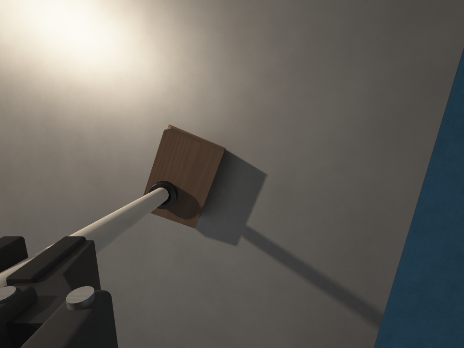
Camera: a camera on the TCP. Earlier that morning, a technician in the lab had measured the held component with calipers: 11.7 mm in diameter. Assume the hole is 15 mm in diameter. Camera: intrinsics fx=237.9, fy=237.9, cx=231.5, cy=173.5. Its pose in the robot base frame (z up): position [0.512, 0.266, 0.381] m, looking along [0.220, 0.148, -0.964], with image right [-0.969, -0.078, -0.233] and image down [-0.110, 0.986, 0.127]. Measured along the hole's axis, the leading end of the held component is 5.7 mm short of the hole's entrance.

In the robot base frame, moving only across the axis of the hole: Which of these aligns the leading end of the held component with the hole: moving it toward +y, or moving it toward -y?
+y

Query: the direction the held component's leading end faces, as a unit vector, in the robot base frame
[0.24, 0.05, -0.97]

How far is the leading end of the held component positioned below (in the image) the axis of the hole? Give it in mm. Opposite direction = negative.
-3.4

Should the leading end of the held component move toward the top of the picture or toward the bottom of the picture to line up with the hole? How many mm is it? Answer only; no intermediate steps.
3.4 mm down

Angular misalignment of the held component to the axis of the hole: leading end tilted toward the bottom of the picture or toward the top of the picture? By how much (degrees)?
7 degrees down

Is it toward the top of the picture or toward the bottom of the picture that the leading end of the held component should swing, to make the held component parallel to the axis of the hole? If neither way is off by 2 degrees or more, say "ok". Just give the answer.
Up

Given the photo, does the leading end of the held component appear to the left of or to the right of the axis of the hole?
Right

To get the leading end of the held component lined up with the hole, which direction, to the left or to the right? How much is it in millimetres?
1.2 mm left

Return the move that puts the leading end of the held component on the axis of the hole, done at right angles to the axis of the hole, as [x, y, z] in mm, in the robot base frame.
[1.0, 3.4, 0.0]

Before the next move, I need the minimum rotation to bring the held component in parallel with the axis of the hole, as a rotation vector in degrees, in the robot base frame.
[-7, 0, -2]

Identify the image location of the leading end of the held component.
(161, 194)

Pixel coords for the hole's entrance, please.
(162, 196)

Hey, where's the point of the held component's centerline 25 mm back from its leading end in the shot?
(151, 201)

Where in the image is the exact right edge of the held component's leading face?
(168, 194)

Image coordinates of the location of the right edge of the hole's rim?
(171, 196)

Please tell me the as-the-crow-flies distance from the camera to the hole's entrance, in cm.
20.7 cm

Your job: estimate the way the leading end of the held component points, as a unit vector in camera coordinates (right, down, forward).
[-0.01, -0.10, 0.99]

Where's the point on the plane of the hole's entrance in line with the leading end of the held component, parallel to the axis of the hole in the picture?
(163, 192)

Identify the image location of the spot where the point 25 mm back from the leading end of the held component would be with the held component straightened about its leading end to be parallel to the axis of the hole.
(151, 205)

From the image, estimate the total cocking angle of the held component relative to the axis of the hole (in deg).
7

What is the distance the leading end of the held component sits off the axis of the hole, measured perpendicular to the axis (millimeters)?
3.6
